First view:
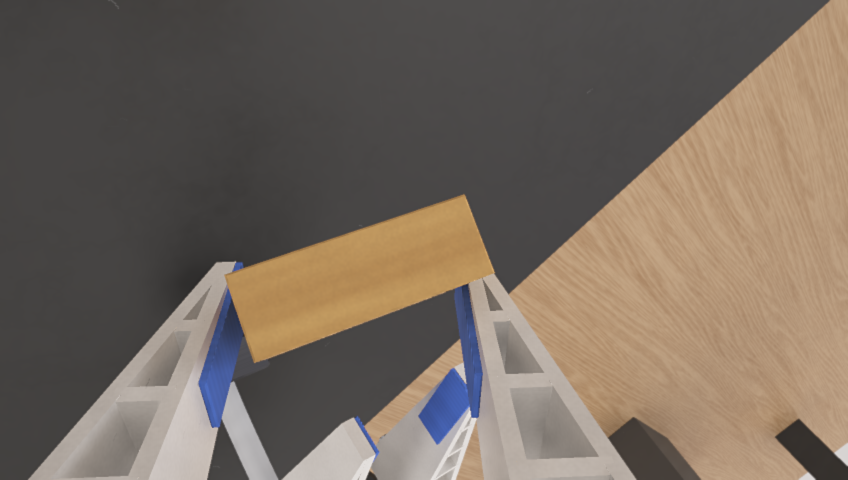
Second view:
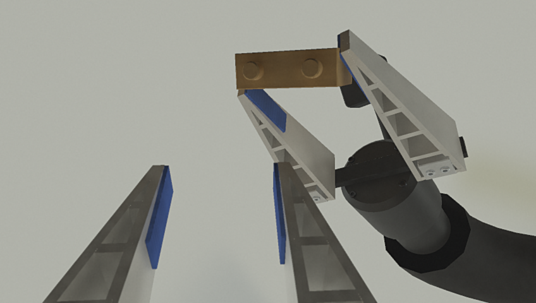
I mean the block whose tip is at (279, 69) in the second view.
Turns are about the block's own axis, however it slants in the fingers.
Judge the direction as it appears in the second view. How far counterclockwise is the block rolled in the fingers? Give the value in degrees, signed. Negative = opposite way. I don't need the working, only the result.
-19

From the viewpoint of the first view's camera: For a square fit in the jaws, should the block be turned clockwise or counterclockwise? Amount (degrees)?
clockwise, 19°

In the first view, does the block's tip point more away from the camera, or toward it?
away

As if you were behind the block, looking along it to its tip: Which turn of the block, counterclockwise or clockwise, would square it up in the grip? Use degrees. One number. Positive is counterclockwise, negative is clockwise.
-19

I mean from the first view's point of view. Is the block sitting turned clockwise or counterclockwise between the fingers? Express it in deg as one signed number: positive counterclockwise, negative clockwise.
19
